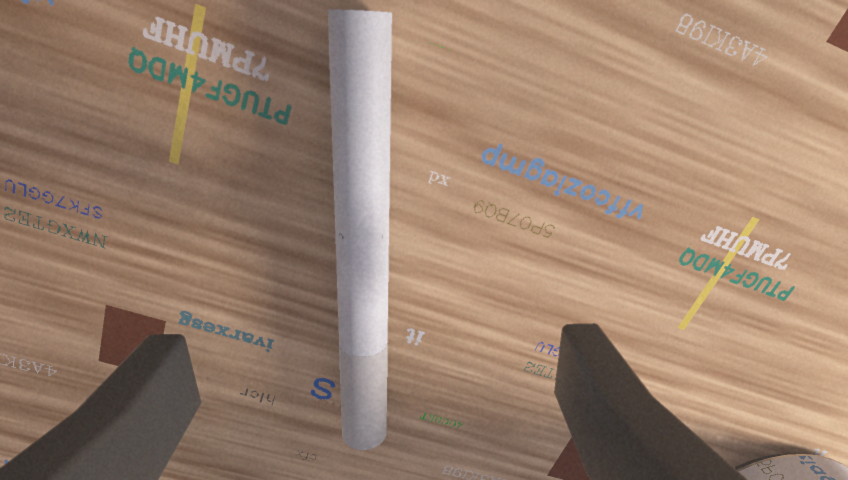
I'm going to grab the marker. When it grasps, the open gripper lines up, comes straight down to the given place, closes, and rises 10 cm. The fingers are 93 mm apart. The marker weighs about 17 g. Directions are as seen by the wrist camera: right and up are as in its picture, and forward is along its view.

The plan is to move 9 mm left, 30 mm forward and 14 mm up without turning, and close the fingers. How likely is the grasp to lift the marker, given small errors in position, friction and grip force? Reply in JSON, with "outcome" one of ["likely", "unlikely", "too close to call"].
{"outcome": "too close to call"}
